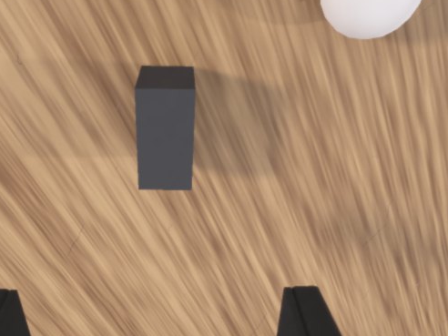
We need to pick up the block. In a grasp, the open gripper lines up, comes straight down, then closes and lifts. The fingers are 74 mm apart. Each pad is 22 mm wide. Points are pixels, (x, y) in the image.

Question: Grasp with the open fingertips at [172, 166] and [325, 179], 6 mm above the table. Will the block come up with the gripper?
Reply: No
